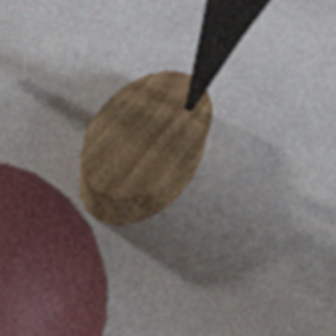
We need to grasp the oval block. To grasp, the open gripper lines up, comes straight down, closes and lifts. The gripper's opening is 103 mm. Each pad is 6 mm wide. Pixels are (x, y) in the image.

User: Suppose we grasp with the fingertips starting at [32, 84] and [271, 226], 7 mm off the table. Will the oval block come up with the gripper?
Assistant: Yes
